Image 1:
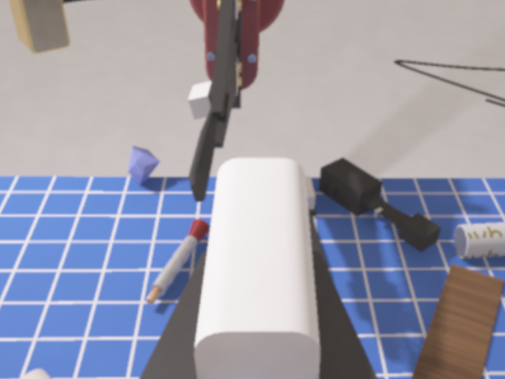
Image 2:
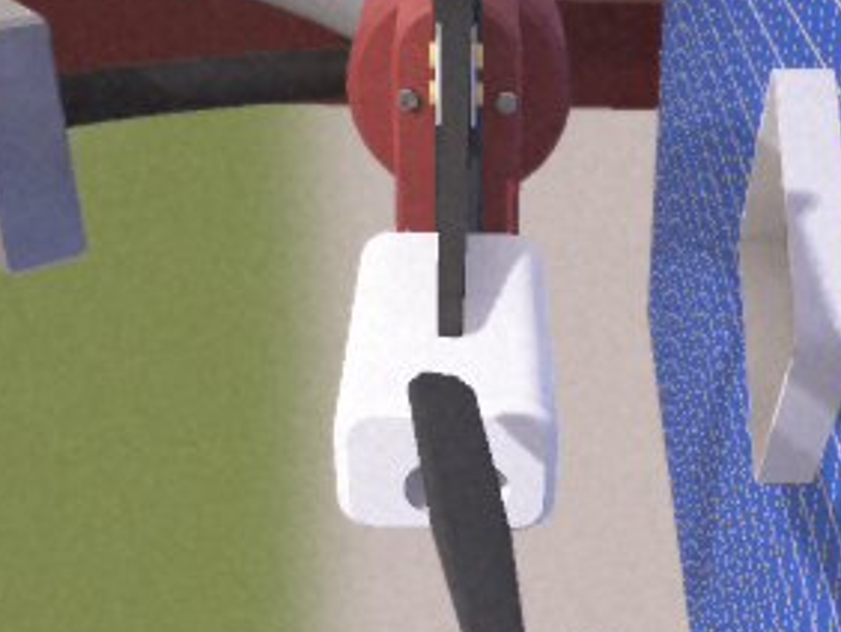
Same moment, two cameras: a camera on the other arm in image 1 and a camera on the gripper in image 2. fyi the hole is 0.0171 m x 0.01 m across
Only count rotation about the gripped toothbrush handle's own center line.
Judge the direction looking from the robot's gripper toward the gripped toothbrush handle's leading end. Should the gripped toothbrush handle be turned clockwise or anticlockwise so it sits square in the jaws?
Anticlockwise
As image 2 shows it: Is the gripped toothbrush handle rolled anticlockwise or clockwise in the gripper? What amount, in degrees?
Clockwise, 15 deg
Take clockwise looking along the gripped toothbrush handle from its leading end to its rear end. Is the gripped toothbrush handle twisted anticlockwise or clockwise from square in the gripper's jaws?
Anticlockwise
